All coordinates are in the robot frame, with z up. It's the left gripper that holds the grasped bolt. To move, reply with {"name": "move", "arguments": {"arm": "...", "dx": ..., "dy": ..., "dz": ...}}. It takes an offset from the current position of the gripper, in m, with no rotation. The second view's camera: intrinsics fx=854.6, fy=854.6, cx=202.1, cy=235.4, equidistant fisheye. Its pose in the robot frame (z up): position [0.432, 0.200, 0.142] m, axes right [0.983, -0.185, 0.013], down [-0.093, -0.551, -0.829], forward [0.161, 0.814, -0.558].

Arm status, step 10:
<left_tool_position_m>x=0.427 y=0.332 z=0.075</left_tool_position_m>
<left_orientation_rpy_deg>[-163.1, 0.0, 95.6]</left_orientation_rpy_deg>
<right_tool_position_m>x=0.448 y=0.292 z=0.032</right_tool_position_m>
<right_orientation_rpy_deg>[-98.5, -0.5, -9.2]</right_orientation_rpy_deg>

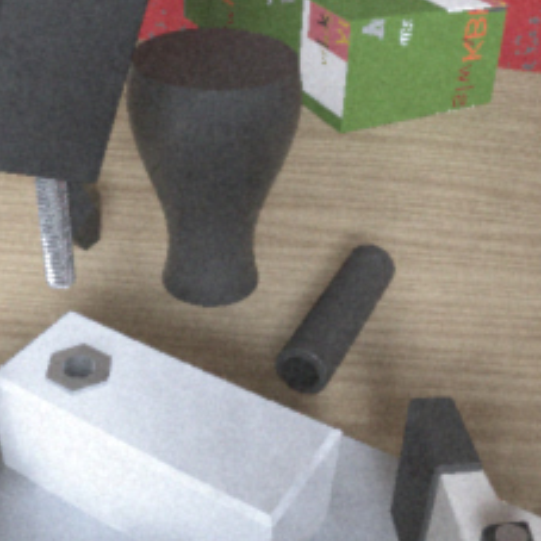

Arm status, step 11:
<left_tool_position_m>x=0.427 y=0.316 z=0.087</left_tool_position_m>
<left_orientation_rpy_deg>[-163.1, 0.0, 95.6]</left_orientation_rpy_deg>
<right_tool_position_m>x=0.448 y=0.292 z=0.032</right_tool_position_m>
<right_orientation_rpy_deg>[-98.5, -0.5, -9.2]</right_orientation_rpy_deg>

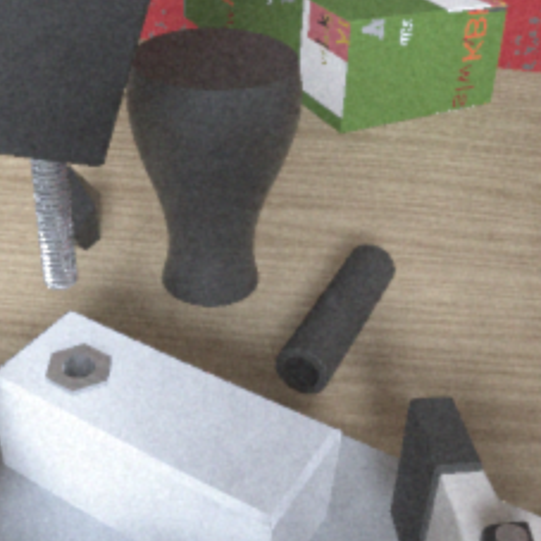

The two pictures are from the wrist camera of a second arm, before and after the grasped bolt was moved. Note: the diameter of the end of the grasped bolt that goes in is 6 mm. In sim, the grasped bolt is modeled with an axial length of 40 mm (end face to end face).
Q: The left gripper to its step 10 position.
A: {"name": "move", "arguments": {"arm": "left", "dx": 0.000, "dy": 0.016, "dz": -0.012}}
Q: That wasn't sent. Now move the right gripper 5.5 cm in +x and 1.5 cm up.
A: {"name": "move", "arguments": {"arm": "right", "dx": 0.055, "dy": 0.000, "dz": 0.015}}
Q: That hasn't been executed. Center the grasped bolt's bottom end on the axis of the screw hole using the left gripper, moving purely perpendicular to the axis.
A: {"name": "move", "arguments": {"arm": "left", "dx": 0.002, "dy": 0.004, "dz": 0.000}}
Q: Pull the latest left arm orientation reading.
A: [-163.1, 0.0, 95.6]
